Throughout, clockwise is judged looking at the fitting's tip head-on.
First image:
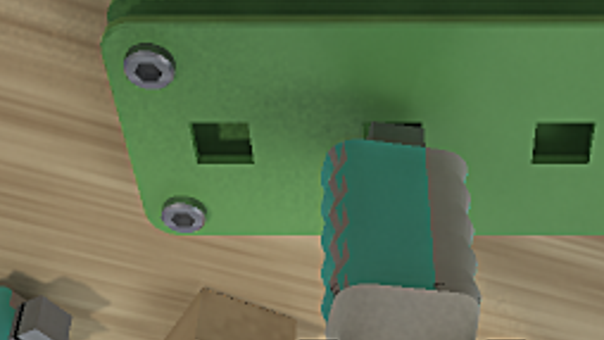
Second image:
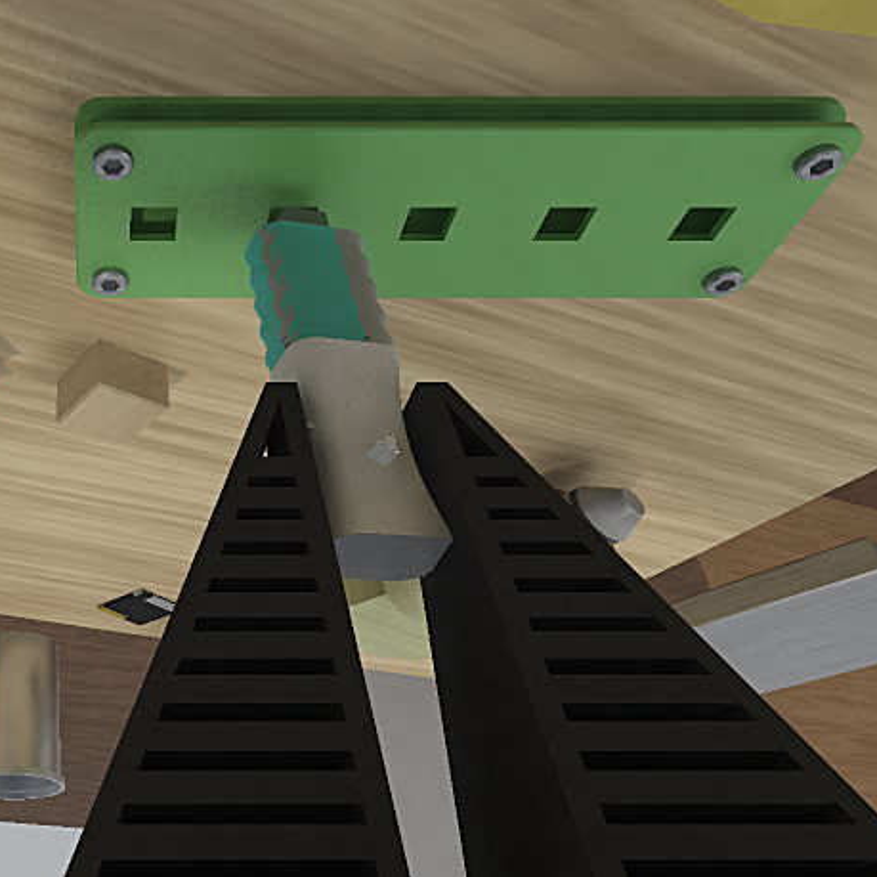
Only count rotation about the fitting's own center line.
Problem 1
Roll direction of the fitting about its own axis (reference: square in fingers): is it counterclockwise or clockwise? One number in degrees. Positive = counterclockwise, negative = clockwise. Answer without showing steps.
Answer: 13.1
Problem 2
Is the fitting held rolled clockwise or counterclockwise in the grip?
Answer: Counterclockwise
